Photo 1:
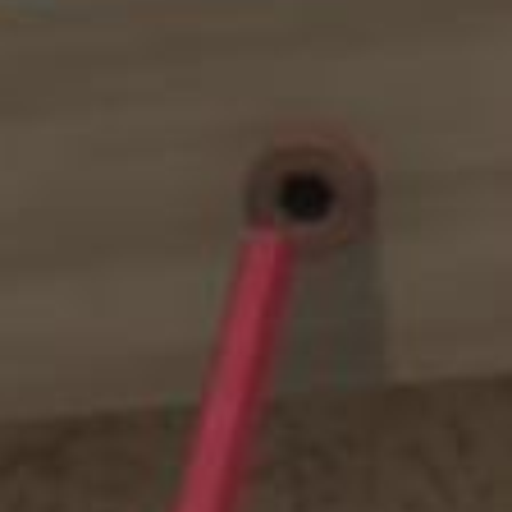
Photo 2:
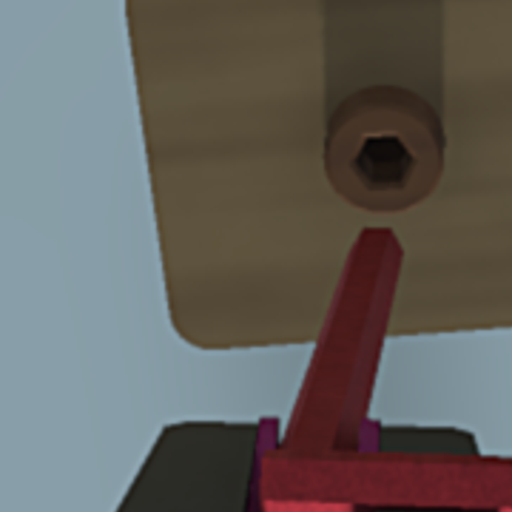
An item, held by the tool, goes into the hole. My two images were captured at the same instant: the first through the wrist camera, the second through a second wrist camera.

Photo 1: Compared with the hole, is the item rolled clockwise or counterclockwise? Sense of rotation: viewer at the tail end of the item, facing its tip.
clockwise

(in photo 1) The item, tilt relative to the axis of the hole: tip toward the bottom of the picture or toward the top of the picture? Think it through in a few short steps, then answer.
Tip at (269, 251)
30 mm back along its center line: (212, 484)
If it were straight, that would be at (189, 365)
The difference has a component of 125.1 px toward the bottom of the picture
At about 15.07 px/mm, that's 125.1 / 15.07 = 8.3 mm
Its tail end leans asin(8.3 / 30) = 16° that way, so its tip points toward the top of the picture
Answer: up
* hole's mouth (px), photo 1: (304, 200)
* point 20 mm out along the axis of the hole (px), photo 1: (262, 262)
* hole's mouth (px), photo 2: (383, 161)
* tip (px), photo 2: (377, 250)
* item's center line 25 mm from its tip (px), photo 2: (361, 303)
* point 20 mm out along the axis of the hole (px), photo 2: (377, 262)
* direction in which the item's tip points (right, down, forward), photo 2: [0.02, -0.19, 0.98]
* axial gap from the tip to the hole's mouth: 17.4 mm
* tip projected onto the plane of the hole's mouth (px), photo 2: (382, 163)
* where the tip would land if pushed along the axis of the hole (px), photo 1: (306, 198)
